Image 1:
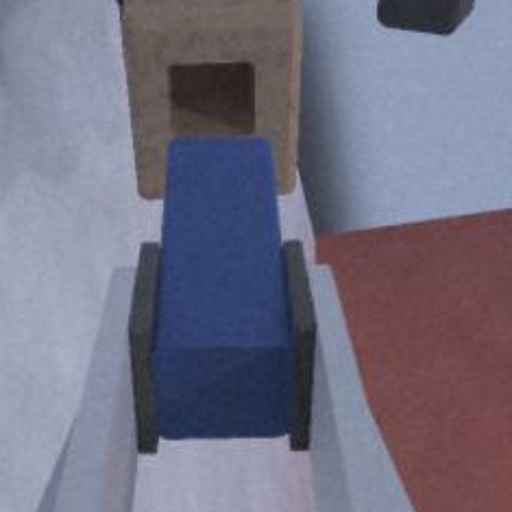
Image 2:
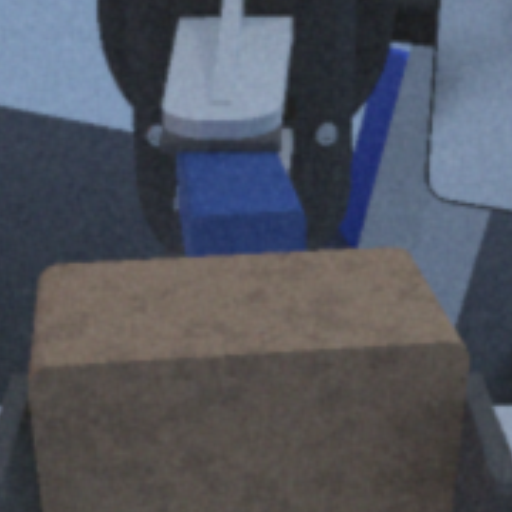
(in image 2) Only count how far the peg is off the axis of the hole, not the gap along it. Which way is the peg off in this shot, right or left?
It's off to the right.
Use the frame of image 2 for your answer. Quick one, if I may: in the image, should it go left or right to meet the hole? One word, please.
left
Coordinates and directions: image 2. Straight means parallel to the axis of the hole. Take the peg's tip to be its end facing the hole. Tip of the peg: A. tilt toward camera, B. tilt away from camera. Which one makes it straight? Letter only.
B
